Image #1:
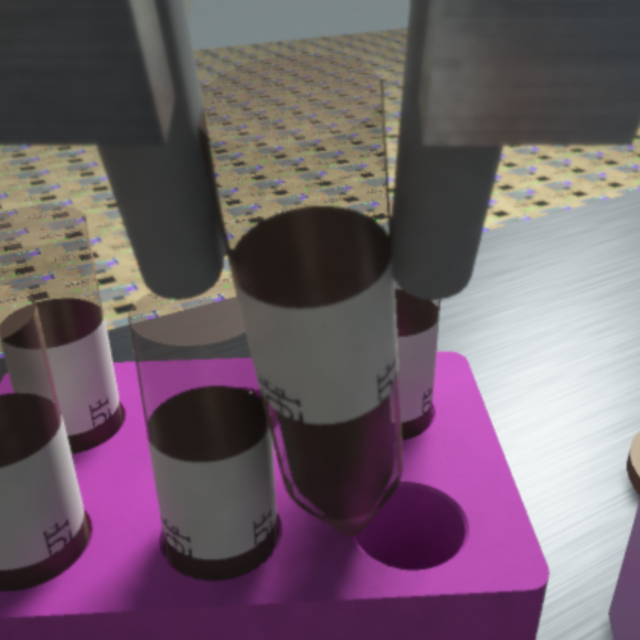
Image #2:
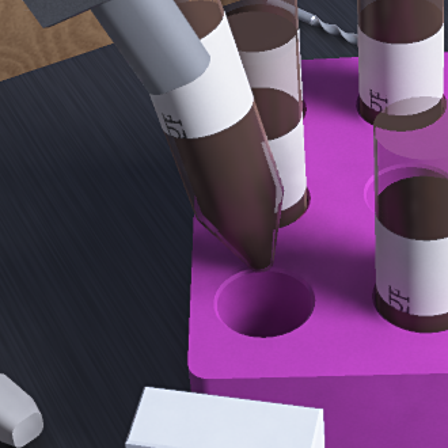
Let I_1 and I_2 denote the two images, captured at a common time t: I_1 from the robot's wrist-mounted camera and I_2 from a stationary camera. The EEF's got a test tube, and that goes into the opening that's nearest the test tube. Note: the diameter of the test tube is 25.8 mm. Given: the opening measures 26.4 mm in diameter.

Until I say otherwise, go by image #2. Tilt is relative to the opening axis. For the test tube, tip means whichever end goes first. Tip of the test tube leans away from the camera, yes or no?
No
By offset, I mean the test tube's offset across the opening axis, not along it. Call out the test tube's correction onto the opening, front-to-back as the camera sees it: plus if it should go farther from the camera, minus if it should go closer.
-14 mm
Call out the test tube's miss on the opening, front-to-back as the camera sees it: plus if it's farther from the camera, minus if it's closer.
+14 mm
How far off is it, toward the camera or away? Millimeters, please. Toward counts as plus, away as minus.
-14 mm
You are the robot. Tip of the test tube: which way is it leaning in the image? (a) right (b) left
a
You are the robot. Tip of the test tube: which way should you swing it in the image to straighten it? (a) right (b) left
b
